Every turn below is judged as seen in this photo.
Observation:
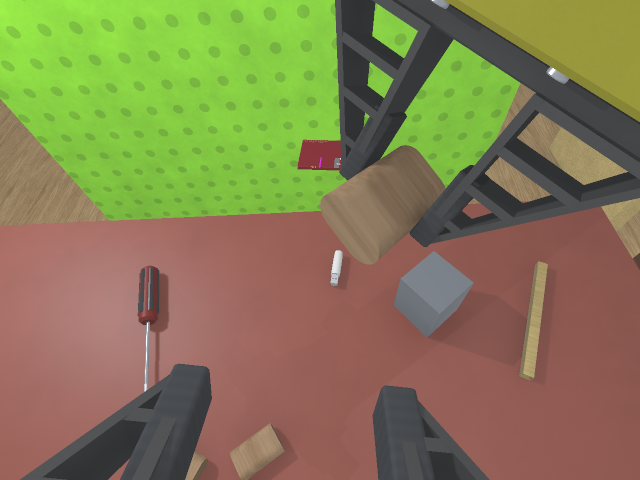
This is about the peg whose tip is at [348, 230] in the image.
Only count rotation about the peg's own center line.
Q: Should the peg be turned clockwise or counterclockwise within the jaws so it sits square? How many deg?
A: 16° counterclockwise
